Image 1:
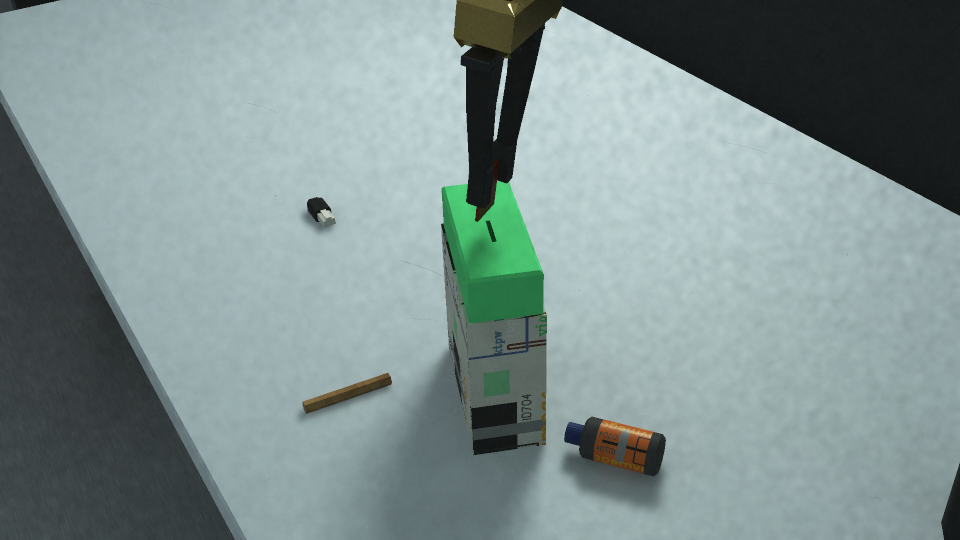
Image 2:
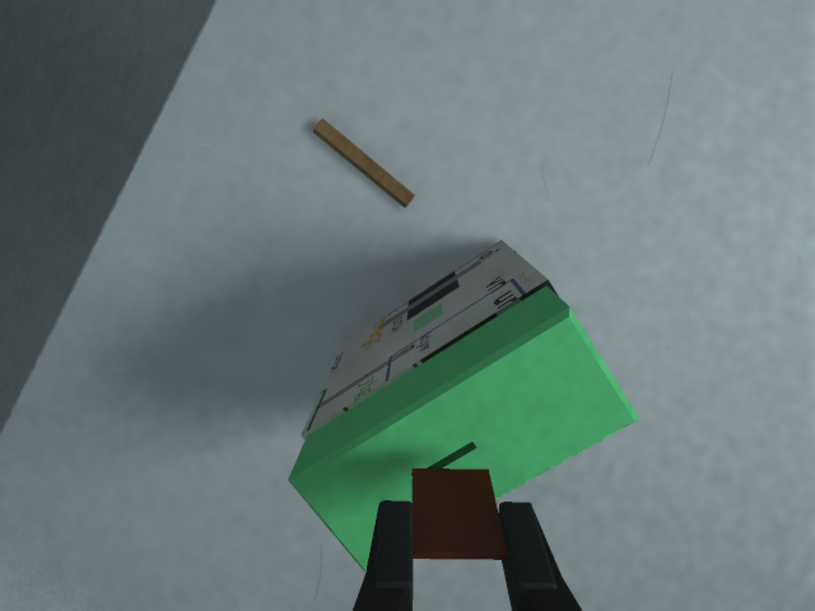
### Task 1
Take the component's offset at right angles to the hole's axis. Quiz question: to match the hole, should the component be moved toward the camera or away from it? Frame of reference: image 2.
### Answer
Away from it
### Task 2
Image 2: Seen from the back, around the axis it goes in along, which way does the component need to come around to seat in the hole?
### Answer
Counterclockwise
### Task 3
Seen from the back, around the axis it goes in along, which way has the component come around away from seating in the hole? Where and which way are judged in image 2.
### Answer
Clockwise
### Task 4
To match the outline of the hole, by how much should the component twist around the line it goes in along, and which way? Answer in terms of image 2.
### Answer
Anticlockwise, 35°.
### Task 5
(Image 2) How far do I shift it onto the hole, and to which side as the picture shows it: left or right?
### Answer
1.8 mm to the left
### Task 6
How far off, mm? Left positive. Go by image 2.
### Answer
-1.8 mm
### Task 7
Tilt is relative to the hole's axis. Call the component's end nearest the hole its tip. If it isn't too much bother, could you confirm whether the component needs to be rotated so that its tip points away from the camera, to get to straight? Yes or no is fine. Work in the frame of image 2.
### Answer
Yes
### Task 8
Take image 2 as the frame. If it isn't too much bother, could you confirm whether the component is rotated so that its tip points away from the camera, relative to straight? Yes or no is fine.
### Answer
No
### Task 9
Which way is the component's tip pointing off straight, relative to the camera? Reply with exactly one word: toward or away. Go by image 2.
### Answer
toward
